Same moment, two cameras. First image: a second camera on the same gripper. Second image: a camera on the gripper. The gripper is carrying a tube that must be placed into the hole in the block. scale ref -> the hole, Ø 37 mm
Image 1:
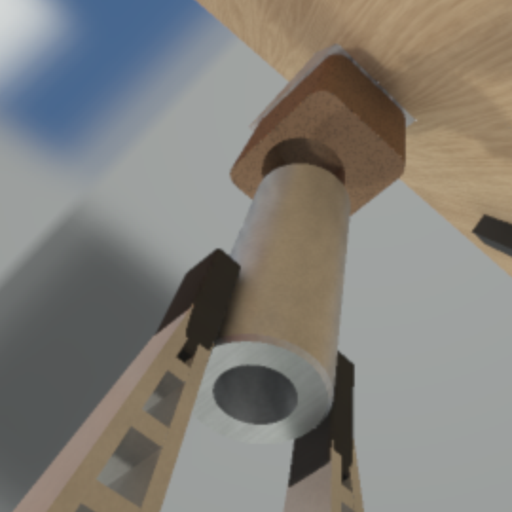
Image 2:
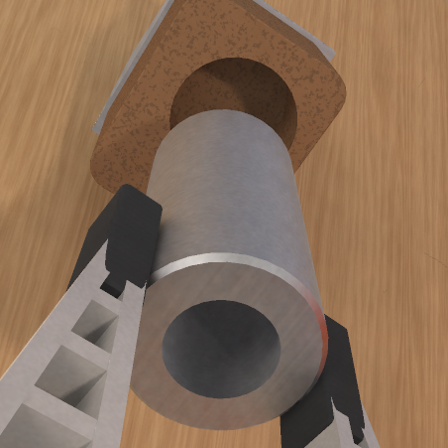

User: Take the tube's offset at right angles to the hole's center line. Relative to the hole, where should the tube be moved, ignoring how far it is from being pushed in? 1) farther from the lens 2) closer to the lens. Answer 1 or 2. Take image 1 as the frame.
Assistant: 1

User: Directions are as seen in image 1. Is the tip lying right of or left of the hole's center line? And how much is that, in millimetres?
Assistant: right, 4 mm

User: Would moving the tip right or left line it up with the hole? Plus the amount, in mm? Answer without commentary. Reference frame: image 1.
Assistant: left, 4 mm

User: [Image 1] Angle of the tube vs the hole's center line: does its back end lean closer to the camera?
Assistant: yes

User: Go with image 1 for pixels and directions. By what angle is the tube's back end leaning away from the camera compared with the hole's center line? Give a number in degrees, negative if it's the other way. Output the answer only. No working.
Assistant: -2

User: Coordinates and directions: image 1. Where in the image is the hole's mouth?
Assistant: (303, 175)

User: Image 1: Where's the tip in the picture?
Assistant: (302, 205)

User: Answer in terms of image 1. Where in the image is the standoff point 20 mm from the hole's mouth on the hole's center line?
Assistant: (294, 201)

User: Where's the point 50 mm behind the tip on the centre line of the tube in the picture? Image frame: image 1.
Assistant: (277, 307)

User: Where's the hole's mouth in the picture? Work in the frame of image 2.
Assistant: (233, 122)

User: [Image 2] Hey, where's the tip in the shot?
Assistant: (222, 178)

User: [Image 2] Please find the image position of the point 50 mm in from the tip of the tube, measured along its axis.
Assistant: (221, 272)

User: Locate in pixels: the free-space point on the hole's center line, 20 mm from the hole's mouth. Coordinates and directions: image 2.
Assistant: (237, 143)

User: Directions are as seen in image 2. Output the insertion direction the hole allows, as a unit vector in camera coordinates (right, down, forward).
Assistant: [-0.05, -0.44, 0.90]

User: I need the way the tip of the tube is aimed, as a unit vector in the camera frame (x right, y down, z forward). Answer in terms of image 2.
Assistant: [0.00, -0.47, 0.88]

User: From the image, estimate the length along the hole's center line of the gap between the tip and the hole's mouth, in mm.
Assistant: 29 mm

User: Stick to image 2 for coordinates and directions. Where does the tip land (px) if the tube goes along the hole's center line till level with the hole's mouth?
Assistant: (218, 143)

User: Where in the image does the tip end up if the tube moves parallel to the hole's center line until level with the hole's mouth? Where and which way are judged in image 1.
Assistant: (315, 165)

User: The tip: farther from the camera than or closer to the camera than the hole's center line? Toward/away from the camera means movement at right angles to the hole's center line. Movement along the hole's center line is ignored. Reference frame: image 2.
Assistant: farther

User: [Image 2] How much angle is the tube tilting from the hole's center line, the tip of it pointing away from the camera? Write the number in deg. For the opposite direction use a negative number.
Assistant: -2
